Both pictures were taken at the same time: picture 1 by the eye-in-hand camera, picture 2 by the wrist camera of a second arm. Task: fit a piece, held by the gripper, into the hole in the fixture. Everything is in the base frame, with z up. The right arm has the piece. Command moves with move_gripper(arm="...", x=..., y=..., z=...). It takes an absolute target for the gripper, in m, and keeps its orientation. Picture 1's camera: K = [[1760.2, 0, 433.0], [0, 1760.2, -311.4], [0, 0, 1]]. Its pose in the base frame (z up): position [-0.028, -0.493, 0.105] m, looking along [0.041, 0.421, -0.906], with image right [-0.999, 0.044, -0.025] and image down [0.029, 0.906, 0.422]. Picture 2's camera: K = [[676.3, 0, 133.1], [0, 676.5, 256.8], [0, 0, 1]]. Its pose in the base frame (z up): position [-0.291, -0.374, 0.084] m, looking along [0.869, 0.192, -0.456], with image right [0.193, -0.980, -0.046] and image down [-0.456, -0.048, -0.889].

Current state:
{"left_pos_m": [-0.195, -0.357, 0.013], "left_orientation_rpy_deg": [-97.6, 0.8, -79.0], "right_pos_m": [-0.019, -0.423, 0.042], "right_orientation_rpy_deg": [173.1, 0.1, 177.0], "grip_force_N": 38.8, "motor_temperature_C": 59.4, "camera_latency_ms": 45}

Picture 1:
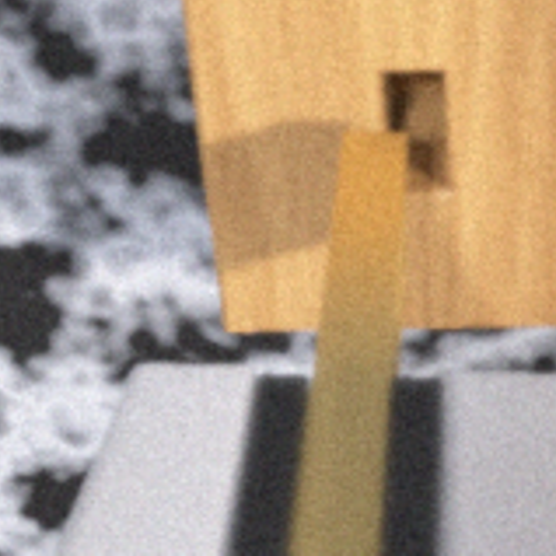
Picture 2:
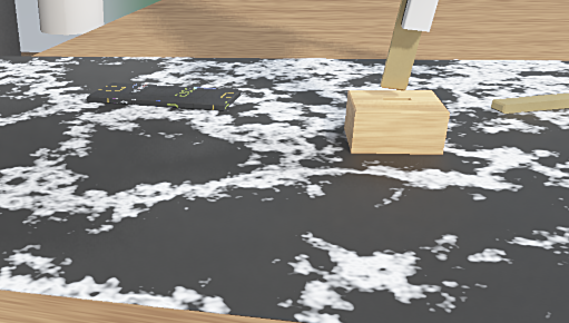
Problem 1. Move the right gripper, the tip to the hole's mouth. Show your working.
Now at [-0.019, -0.423, 0.042]
Move by [-0.002, -0.002, -0.003]
x: -0.019 - 0.002 = -0.021
y: -0.423 - 0.002 = -0.425
z: 0.042 - 0.003 = 0.039
So: move_gripper(arm="right", x=-0.021, y=-0.425, z=0.039)
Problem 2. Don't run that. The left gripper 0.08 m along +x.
move_gripper(arm="left", x=-0.115, y=-0.357, z=0.013)
